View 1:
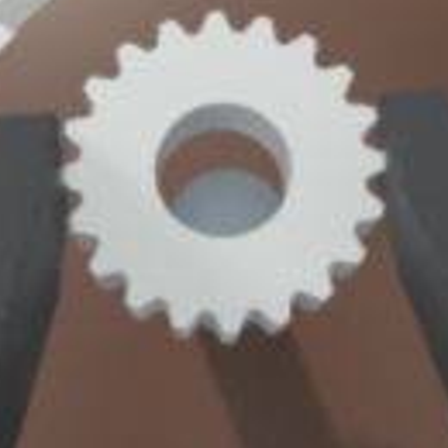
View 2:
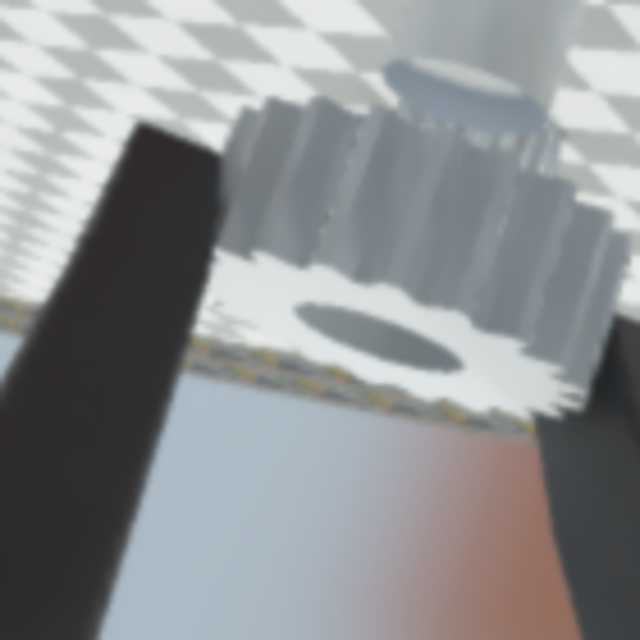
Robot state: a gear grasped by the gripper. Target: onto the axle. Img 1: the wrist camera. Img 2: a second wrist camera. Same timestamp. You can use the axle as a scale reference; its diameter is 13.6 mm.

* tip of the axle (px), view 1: [228, 228]
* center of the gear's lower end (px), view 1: [220, 191]
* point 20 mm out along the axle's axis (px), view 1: [229, 198]
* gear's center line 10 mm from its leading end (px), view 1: [222, 174]
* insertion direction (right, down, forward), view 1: [0.06, 0.35, 0.93]
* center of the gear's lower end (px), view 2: [430, 192]
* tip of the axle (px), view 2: [464, 98]
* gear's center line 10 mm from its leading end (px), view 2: [389, 310]
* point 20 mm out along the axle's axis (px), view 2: [385, 337]
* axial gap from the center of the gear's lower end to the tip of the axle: 7.2 mm
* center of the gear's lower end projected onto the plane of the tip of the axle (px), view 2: [457, 110]
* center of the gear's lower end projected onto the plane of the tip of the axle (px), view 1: [220, 202]
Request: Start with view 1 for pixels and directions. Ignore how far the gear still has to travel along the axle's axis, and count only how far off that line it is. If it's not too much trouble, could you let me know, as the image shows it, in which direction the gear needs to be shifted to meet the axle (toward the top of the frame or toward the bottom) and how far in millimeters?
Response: Toward the bottom of the frame, 3.0 mm
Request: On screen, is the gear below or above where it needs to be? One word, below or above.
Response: above
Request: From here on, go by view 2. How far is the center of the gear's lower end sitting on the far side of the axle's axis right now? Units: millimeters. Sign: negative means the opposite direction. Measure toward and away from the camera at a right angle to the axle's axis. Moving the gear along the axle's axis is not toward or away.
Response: 3.1
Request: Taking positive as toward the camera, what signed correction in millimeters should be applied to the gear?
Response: +3.1 mm
